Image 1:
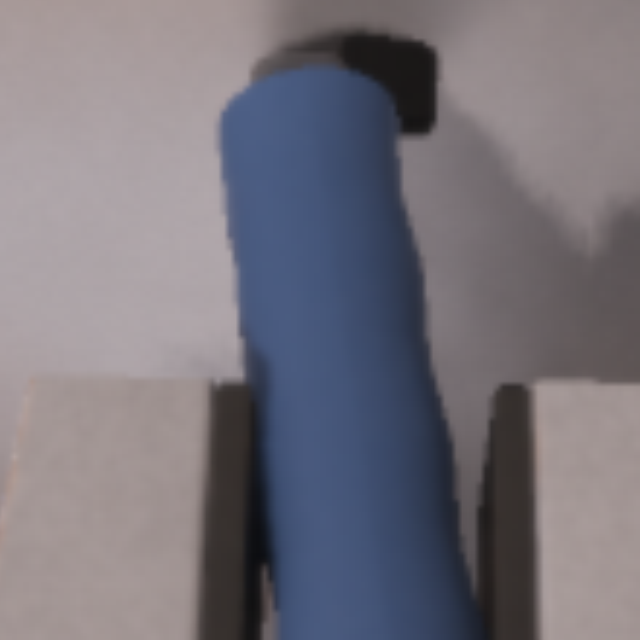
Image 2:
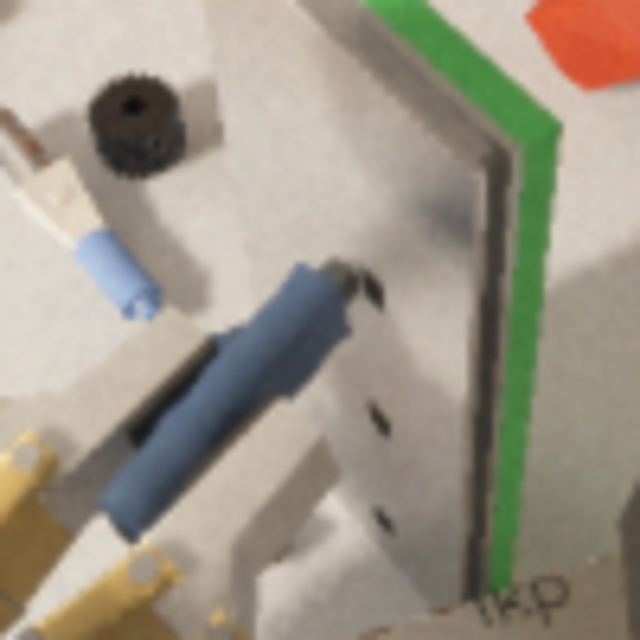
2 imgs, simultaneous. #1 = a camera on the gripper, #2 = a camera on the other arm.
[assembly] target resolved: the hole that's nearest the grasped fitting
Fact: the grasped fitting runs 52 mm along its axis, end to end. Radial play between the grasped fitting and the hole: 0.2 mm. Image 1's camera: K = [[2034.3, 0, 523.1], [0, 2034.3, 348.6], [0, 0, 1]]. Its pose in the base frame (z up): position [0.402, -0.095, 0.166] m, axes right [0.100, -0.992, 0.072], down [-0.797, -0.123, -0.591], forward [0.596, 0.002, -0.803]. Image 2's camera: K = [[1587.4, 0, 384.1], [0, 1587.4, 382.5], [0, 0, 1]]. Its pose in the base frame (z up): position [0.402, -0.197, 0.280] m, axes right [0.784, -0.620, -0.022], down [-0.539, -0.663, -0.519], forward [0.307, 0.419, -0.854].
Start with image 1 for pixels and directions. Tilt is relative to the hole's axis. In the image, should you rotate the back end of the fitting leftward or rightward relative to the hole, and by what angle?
Leftward, 16.1°
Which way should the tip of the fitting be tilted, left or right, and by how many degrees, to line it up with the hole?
Right, 16.1 degrees
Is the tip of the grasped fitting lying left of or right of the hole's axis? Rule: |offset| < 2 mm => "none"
left
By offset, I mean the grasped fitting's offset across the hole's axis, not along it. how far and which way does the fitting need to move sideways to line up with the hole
4.9 mm right
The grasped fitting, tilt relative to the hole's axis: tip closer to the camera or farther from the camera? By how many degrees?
closer, 2.0 degrees
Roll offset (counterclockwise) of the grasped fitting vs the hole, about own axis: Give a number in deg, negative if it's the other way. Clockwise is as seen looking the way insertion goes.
0.3
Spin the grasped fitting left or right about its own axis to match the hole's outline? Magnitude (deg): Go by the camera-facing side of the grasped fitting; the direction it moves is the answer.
right, 0.3 degrees
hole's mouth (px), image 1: (387, 87)
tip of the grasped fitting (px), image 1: (298, 95)
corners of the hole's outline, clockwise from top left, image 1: (338, 29), (439, 42), (434, 141), (338, 129)
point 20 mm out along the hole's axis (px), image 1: (333, 365)
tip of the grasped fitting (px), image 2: (344, 273)
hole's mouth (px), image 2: (373, 289)
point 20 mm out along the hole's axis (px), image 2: (267, 358)
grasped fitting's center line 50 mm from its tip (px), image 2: (138, 521)
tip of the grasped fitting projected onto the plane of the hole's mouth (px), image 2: (353, 268)
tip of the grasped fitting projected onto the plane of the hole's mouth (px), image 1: (303, 74)
